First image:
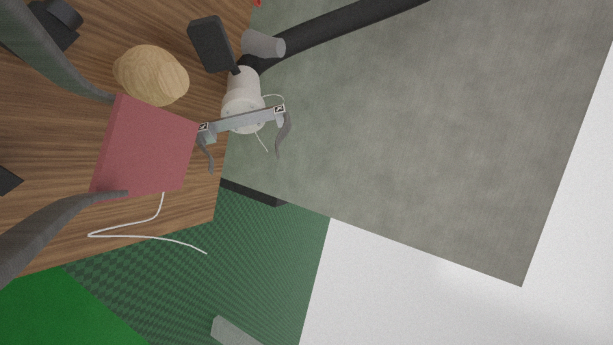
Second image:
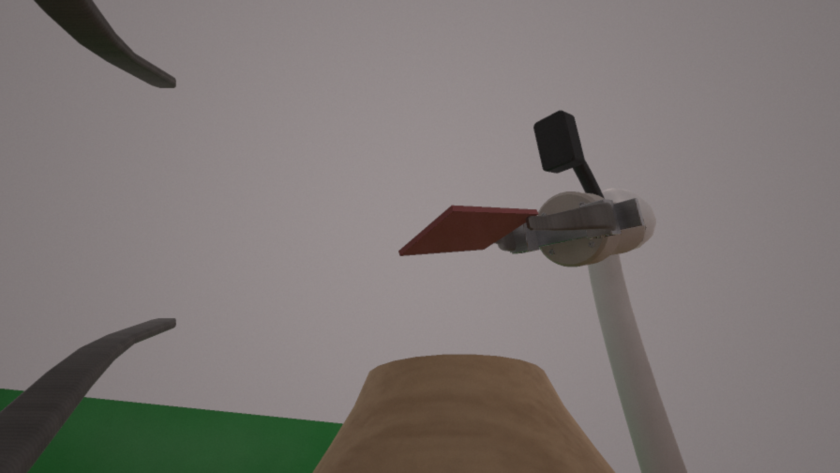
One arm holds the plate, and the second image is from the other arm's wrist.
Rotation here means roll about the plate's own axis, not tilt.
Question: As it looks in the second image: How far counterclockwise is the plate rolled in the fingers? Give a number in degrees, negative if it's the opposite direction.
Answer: 16
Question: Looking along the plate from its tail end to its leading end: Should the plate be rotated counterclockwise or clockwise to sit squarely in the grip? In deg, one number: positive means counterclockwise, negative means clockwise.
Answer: 16
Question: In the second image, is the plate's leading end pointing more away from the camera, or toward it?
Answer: toward
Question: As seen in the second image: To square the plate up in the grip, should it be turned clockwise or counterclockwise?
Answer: clockwise
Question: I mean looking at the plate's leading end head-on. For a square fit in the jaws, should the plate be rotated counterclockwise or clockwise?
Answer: clockwise
